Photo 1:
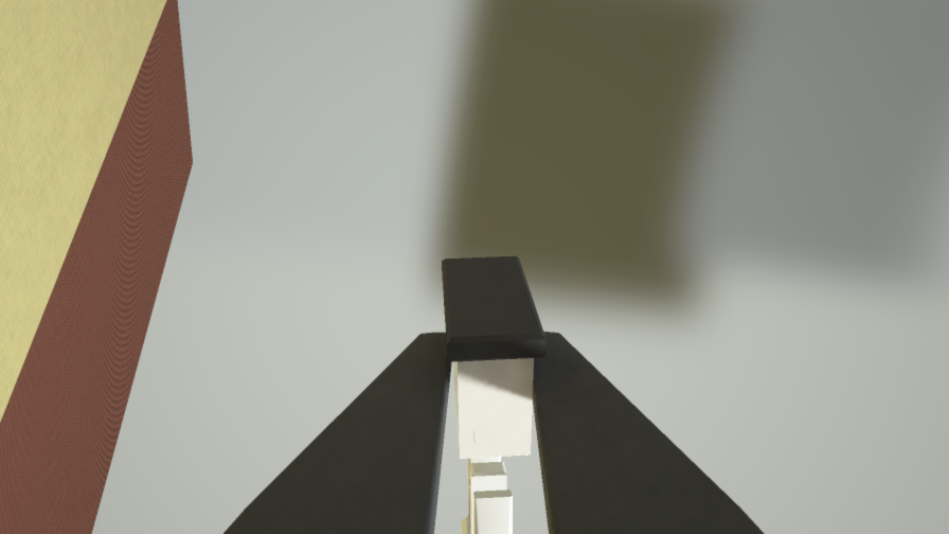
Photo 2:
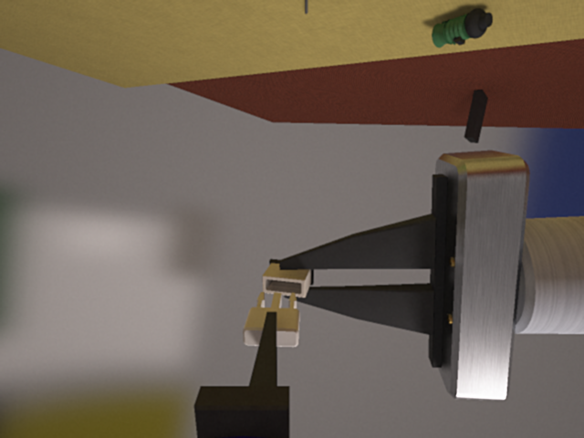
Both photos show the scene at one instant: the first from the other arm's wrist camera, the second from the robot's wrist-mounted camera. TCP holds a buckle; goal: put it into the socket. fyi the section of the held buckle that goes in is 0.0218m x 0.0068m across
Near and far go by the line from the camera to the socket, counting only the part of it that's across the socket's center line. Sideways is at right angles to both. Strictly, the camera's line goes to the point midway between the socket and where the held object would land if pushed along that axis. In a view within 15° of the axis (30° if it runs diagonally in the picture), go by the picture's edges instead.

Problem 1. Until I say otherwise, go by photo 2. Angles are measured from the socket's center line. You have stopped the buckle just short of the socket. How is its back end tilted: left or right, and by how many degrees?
Right, 9°
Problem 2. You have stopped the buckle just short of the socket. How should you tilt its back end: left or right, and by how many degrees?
Left, 9°
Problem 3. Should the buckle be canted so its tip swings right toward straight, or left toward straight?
Right
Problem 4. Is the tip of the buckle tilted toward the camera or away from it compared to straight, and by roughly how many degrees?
Away from the camera, 5°
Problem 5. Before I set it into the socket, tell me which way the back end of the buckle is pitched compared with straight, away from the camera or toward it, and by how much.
Toward the camera by 5°
